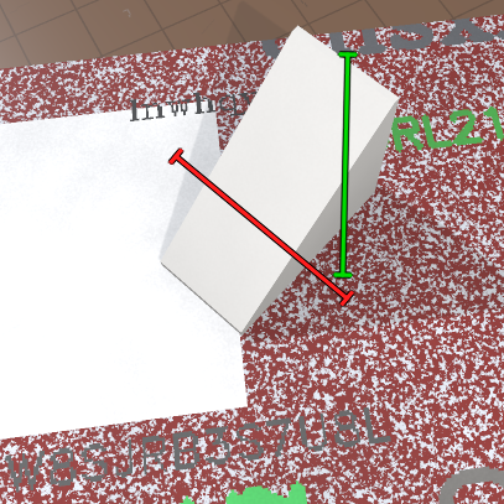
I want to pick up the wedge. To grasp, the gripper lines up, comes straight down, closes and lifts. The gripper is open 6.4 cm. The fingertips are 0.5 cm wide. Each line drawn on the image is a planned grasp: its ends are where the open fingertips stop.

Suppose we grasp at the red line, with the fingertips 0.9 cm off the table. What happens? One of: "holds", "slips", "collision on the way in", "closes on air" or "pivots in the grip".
holds
